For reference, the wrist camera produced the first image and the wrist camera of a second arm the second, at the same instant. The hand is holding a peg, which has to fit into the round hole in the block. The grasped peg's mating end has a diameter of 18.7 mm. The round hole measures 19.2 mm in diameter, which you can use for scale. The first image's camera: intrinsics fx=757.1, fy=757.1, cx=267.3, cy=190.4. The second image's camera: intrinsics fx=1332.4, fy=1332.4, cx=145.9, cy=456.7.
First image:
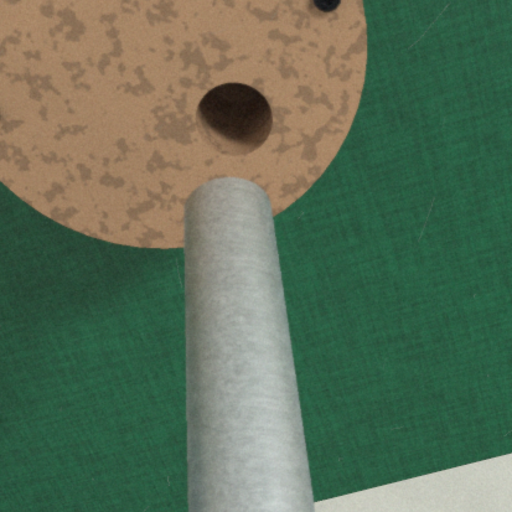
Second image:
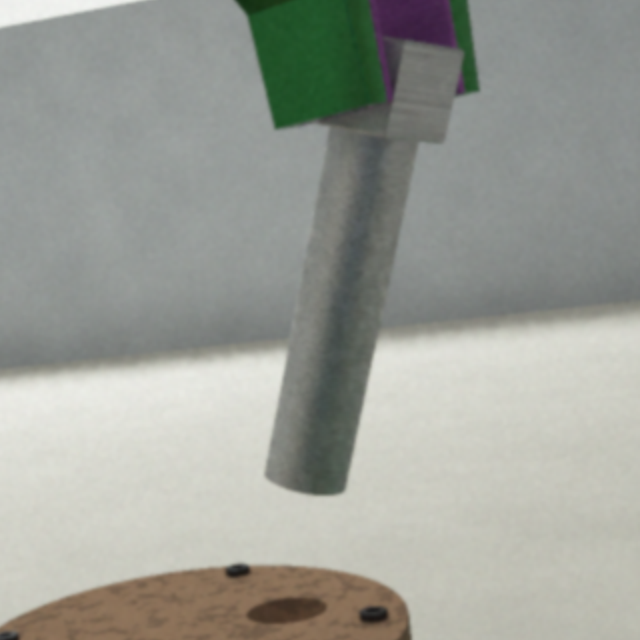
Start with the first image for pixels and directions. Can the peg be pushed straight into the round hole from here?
No. Tilt the peg's rear end 6.4° left and 17.1° towards the camera, pivoting on its tip. Shift the peg 1.0 cm towards the camera. Then slide it straight in.
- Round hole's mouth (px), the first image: (234, 119)
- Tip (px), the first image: (227, 210)
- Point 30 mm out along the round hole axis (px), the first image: (230, 164)
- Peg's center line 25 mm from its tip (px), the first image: (234, 299)
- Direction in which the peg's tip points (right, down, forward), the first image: [-0.09, -0.66, 0.75]
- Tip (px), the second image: (304, 480)
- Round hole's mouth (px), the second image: (286, 610)
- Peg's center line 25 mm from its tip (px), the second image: (326, 374)
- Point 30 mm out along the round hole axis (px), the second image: (271, 487)
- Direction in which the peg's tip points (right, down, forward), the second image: [-0.15, 0.94, 0.31]
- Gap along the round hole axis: 3.2 cm
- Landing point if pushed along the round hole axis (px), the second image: (321, 615)
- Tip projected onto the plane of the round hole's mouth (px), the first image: (232, 157)

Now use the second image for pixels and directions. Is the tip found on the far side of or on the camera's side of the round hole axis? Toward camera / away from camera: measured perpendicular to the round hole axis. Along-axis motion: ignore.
Camera's side
